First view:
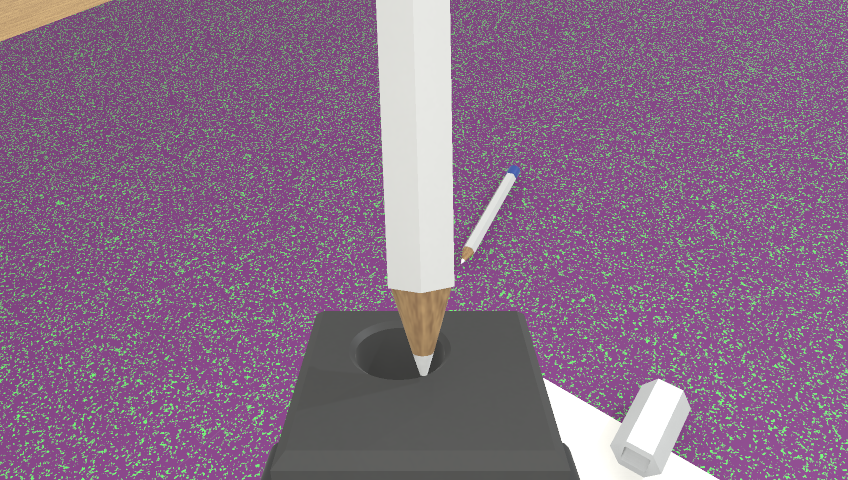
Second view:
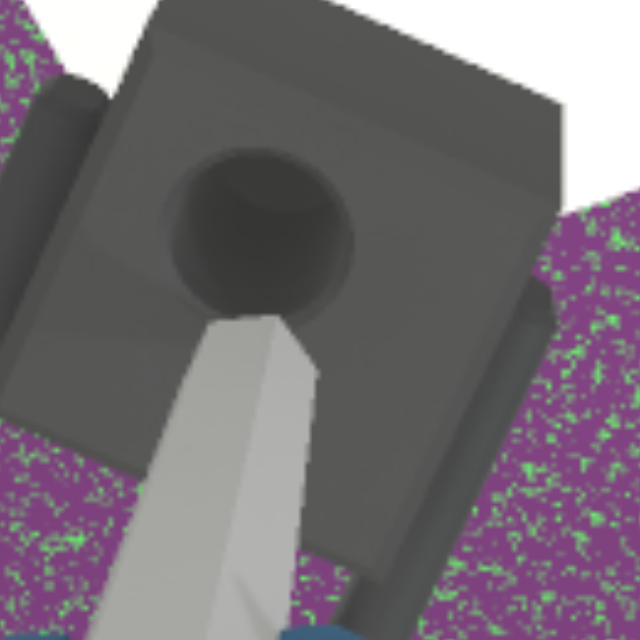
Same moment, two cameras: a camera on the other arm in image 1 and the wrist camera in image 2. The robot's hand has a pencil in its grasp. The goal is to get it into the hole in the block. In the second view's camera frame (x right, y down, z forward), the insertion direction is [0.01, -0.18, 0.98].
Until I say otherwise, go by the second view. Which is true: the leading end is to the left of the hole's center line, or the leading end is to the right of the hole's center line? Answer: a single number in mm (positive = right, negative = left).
2.4
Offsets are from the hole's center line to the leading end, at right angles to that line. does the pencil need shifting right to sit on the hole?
no
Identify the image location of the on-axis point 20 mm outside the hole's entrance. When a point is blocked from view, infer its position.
x=225, y=335
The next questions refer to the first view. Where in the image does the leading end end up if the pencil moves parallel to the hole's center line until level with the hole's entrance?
x=423, y=379
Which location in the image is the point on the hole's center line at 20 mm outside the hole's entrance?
x=397, y=223
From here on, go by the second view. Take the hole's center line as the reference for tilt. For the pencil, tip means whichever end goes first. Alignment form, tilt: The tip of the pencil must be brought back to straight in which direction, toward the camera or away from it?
The tip must be brought back 12° toward the camera.
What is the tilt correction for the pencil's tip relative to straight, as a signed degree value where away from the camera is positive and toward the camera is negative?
-12°
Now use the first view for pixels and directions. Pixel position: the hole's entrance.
x=400, y=347
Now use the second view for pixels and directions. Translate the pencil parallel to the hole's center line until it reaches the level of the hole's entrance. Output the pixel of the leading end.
x=257, y=343
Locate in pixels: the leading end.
x=256, y=347
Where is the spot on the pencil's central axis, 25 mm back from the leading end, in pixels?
x=242, y=406
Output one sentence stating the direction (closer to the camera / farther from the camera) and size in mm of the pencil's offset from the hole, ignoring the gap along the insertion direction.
The pencil is 7.8 mm farther from the camera.
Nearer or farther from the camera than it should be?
farther
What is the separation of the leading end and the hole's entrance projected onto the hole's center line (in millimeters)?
0.8
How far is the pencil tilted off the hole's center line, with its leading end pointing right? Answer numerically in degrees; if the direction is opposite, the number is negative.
0
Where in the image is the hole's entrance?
x=254, y=242
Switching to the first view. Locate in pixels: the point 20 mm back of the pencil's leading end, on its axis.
x=419, y=230
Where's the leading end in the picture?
x=423, y=374
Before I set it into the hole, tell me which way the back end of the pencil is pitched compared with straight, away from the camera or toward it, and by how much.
Away from the camera by 12°
